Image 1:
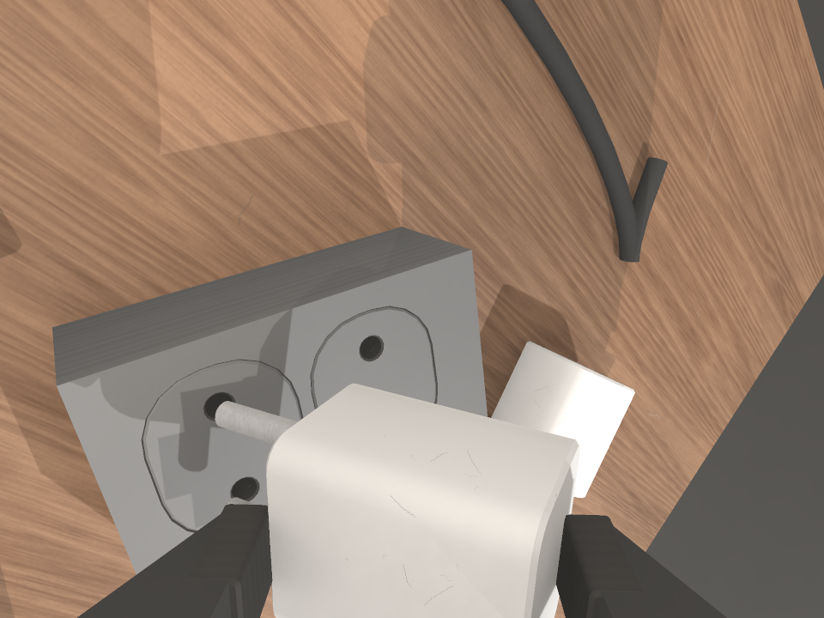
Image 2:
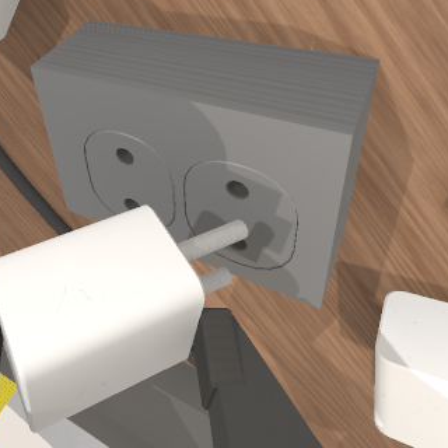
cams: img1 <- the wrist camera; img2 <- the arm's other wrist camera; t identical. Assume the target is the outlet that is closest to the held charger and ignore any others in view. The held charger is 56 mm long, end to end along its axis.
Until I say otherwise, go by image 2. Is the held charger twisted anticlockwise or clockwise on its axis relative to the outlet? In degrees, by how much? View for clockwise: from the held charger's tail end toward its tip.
Clockwise, 10.3°
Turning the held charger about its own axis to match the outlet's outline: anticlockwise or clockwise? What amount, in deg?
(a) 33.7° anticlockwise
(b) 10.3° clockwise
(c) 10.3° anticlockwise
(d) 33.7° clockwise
c
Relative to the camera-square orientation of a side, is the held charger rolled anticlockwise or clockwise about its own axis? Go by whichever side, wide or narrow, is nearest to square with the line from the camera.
Anticlockwise
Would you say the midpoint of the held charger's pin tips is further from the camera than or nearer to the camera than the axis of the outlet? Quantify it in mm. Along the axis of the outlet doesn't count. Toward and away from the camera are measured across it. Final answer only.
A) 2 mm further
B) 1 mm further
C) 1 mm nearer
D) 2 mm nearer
A
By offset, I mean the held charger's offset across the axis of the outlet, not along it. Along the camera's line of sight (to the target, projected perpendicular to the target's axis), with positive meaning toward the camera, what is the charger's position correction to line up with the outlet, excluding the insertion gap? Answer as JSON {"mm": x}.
{"mm": 2}
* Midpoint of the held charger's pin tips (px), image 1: (226, 462)
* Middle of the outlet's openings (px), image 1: (232, 449)
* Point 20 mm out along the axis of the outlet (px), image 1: (266, 509)
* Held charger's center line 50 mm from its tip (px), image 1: (506, 561)
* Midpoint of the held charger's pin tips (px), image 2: (235, 252)
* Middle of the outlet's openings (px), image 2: (236, 217)
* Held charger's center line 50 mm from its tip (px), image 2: (37, 336)
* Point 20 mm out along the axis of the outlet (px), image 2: (204, 279)
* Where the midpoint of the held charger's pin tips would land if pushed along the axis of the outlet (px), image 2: (246, 229)
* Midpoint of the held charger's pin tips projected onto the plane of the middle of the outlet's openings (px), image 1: (214, 441)
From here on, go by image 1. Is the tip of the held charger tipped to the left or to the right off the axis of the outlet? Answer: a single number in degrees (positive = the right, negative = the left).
-30.6
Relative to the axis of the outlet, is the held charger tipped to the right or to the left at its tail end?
Right
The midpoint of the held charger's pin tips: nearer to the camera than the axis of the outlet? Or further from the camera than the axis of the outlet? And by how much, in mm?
Nearer, 4 mm
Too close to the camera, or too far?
Too close.
